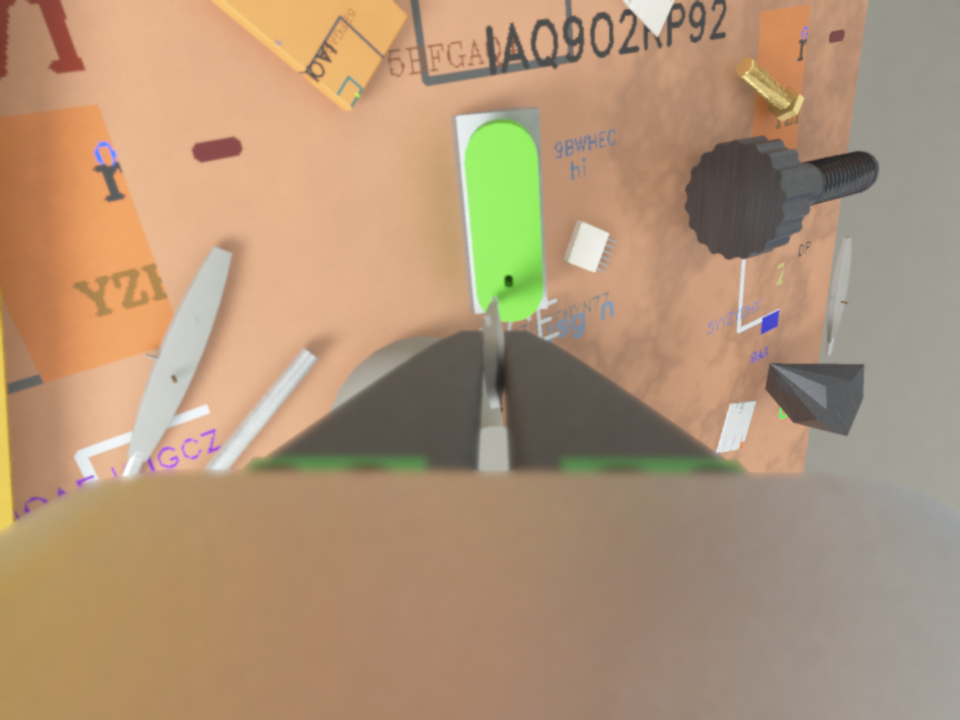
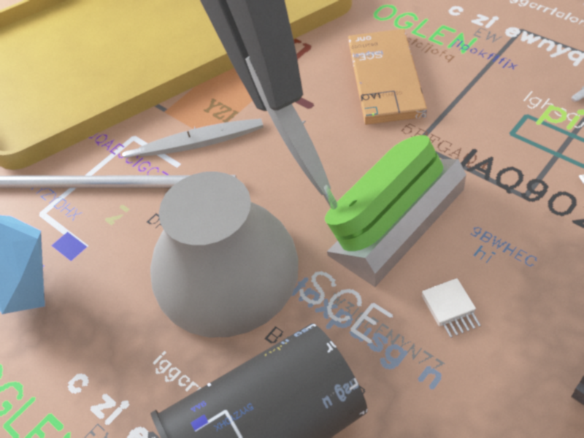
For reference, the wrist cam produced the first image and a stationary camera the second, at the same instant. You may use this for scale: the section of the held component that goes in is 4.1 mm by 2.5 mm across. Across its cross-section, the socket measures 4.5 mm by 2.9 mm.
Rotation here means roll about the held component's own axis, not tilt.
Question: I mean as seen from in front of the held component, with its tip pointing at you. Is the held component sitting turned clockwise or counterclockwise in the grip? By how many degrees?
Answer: clockwise, 13 deg

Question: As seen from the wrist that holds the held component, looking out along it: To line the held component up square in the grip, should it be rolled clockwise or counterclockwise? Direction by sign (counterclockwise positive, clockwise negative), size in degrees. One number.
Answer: -13

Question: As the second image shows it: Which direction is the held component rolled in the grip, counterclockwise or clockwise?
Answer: counterclockwise

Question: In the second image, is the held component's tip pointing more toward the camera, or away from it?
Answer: away

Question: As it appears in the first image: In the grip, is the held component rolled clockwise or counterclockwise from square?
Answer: counterclockwise
